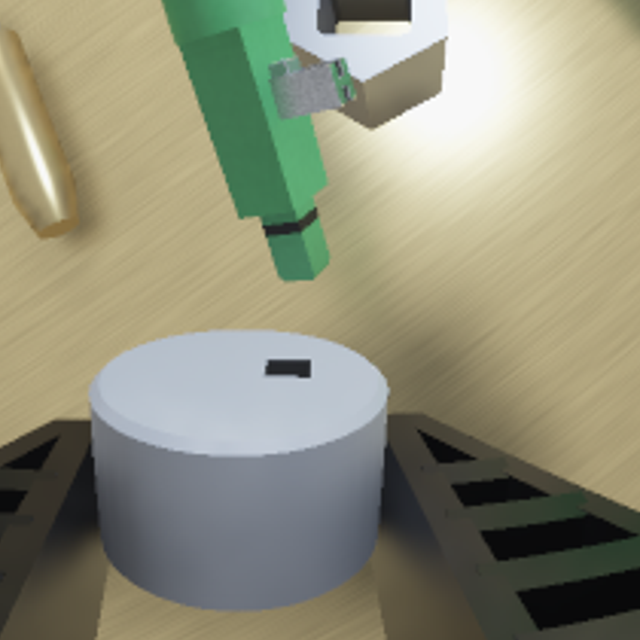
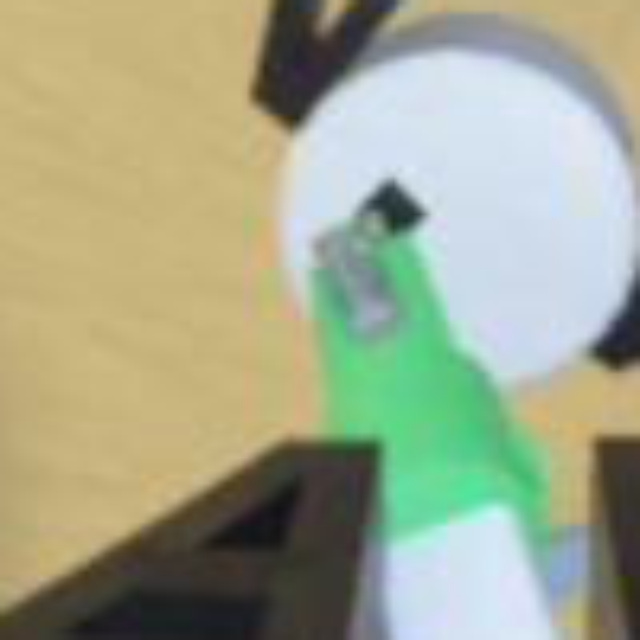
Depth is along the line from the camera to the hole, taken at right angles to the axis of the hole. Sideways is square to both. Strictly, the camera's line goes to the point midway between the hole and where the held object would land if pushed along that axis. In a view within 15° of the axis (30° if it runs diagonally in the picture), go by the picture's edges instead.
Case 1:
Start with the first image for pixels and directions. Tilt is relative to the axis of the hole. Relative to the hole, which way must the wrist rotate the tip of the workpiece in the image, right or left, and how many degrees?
Left, 16 degrees
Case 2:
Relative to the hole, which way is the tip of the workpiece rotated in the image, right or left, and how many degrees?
Right, 16 degrees
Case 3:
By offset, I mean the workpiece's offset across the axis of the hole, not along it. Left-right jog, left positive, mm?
1.6 mm
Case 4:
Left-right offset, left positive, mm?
-1.6 mm
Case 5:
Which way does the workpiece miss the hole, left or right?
right
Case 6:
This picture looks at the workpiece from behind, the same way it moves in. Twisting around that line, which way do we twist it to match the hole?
Counterclockwise.
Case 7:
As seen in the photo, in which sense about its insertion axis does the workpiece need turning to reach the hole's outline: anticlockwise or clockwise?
anticlockwise
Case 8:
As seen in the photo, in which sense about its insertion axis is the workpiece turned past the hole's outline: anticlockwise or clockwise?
clockwise
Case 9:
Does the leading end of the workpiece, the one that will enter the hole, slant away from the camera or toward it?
away
